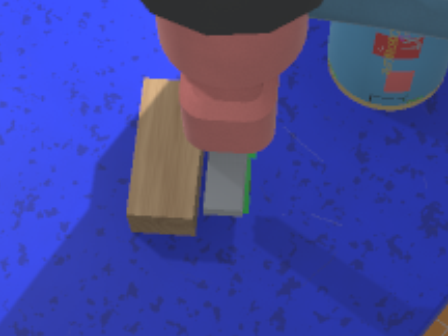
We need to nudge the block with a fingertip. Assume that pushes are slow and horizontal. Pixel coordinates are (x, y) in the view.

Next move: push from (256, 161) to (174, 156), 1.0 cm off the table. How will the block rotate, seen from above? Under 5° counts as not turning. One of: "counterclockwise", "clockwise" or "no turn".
no turn

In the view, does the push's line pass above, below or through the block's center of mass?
Through it

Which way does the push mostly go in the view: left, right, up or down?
left
